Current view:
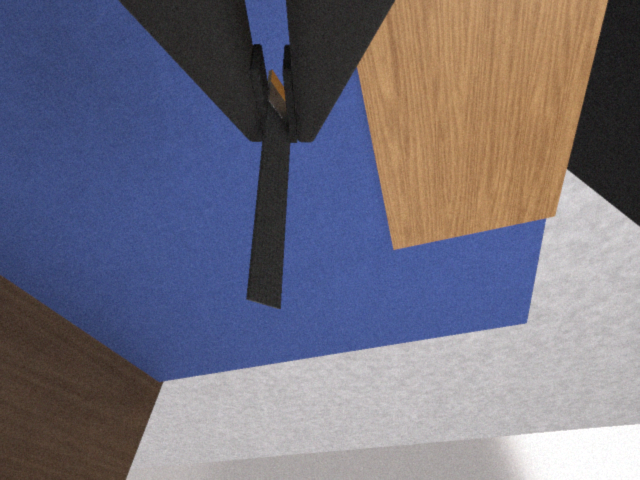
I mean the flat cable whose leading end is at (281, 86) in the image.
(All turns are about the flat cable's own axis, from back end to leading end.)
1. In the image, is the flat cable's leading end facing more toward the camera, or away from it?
away
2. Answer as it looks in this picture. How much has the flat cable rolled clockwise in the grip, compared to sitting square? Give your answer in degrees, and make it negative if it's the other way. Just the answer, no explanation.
-25
